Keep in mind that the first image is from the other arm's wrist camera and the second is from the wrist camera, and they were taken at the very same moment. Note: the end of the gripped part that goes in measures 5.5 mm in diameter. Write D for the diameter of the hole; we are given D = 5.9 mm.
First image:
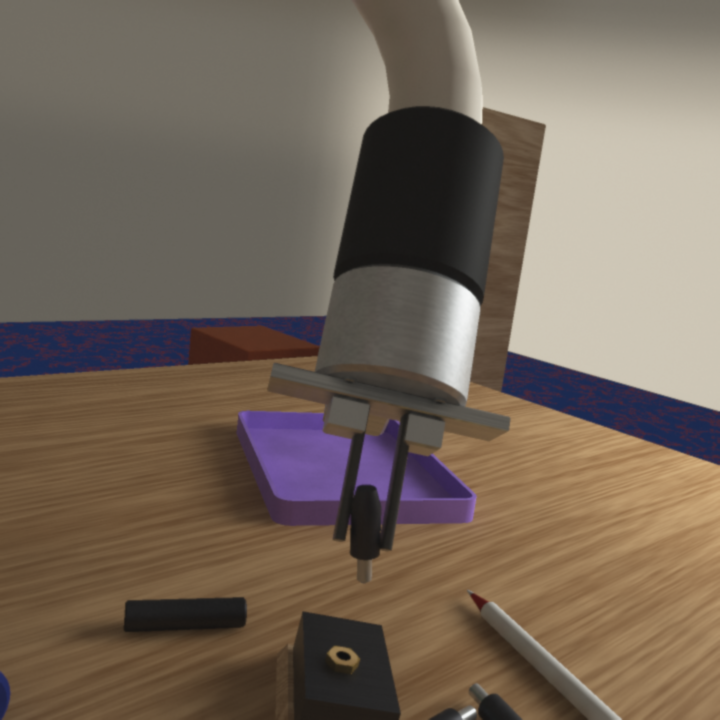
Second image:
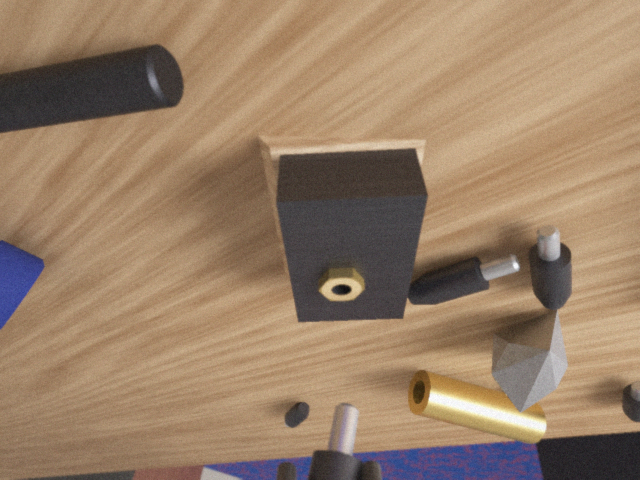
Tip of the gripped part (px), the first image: (364, 580)
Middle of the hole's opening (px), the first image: (343, 655)
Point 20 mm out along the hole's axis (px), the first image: (356, 608)
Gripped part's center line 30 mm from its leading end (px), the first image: (366, 504)
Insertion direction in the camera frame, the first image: [-0.25, 0.95, 0.20]
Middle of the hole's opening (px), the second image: (341, 289)
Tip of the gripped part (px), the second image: (347, 406)
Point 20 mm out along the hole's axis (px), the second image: (345, 358)
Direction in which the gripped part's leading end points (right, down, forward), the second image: [0.21, -0.75, 0.63]
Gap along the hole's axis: 31.4 mm
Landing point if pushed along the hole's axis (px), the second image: (341, 289)
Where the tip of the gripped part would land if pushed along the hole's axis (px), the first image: (343, 655)

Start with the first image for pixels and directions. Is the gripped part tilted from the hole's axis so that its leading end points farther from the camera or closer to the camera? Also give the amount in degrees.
Farther, 3.1°

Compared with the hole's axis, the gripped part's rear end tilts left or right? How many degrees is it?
Left, 12.6°

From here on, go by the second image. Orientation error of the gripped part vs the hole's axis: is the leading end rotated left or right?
Right

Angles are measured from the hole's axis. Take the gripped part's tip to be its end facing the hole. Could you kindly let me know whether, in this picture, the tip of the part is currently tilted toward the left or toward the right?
The tip is tilted toward the right.
